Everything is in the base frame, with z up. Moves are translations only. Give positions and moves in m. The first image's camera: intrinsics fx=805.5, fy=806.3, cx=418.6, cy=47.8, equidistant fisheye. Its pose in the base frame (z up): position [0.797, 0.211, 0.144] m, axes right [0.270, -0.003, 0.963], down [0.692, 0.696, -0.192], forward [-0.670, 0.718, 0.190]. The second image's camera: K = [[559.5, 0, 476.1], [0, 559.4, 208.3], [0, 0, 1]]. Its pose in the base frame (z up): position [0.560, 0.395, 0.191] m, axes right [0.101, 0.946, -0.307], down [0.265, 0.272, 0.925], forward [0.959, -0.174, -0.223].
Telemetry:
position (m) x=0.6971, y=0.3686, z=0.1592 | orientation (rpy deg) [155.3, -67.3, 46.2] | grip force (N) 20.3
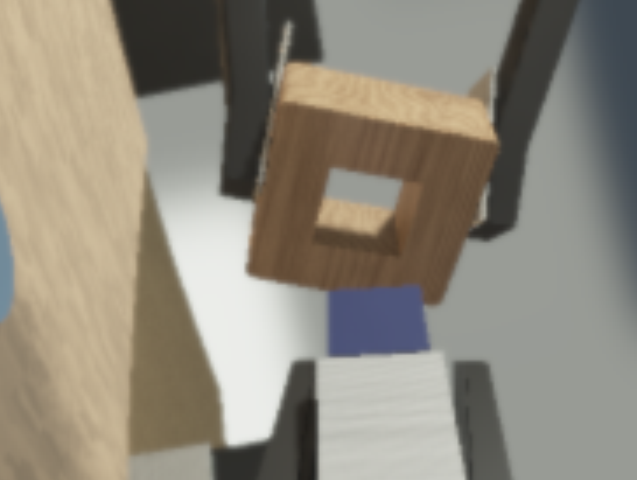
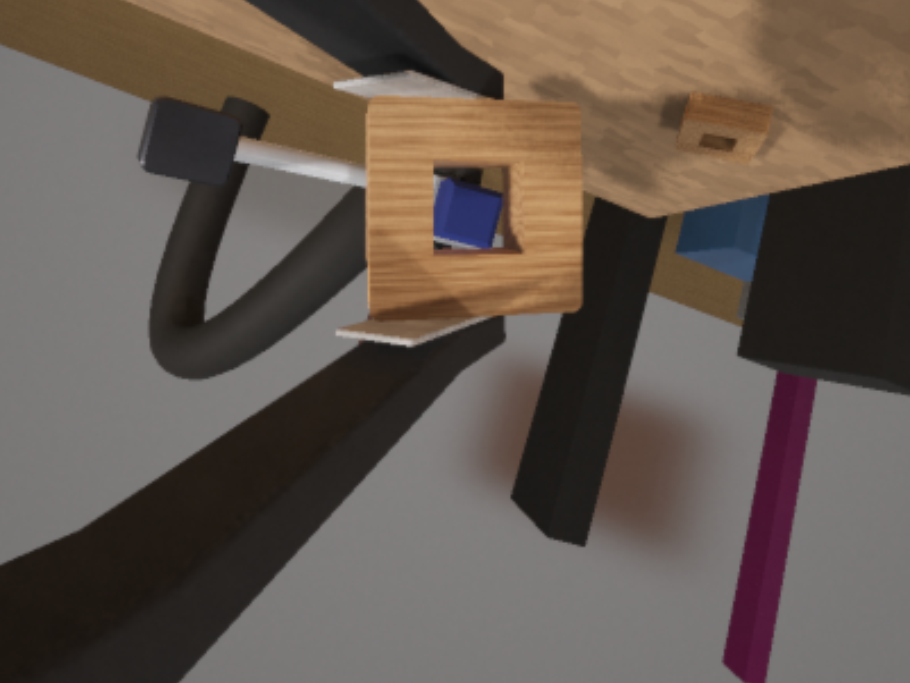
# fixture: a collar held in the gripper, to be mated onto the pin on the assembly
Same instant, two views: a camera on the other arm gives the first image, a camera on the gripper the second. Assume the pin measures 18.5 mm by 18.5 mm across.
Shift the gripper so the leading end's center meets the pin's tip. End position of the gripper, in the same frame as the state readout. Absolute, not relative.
x=0.7231, y=0.3665, z=0.1546
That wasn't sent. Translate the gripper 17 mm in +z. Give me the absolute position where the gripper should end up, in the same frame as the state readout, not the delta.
x=0.6971, y=0.3686, z=0.1762
